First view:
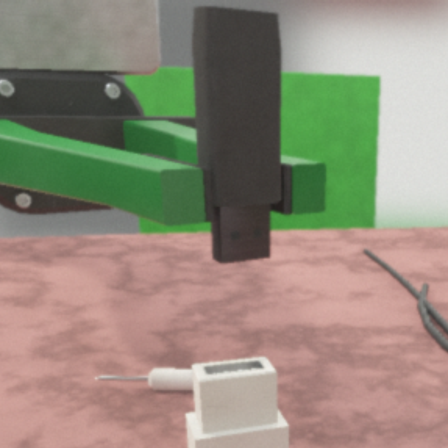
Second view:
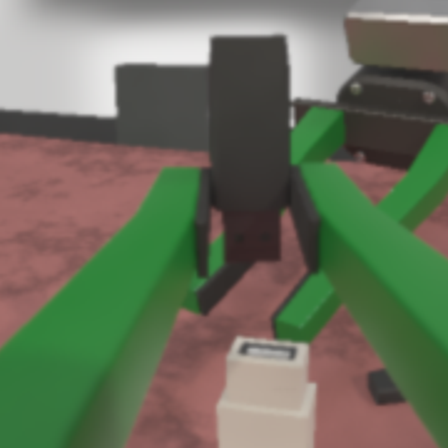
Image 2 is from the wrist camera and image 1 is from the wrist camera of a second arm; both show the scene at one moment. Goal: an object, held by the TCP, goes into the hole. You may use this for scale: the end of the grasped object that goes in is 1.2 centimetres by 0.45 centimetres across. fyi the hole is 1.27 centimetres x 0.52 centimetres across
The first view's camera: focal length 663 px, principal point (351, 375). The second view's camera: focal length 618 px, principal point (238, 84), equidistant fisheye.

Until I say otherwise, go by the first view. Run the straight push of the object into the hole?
Not yet. Tilt the object's top 2 deg farther from the camera, pivoting on its tip. Roll it 16 deg clockwise, as seen from its top. Move the object 2.7 mm left and 2.2 mm closer to the camera. Then slide it straight in.
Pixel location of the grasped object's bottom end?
(241, 258)
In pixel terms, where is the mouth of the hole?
(234, 367)
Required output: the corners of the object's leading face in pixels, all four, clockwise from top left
(211, 259), (261, 253), (271, 258), (221, 264)
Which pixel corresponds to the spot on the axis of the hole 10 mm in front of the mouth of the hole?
(232, 325)
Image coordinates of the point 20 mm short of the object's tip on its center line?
(239, 161)
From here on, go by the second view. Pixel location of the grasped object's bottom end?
(251, 259)
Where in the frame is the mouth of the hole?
(268, 350)
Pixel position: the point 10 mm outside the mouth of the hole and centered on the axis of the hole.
(267, 313)
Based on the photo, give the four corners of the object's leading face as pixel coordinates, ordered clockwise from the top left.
(223, 255), (279, 254), (281, 262), (223, 263)
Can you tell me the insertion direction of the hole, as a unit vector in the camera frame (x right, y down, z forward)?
[0.02, 0.99, 0.15]
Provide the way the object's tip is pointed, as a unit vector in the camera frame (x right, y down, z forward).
[0.02, 0.99, 0.11]
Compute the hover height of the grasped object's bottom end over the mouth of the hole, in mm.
24.0
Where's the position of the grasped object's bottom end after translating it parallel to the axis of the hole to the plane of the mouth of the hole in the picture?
(253, 353)
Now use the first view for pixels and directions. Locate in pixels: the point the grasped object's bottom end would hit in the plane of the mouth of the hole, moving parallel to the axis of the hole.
(245, 363)
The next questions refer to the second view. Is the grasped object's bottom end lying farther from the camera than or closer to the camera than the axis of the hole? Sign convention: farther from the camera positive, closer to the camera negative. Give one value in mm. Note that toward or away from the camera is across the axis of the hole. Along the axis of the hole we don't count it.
-1.0
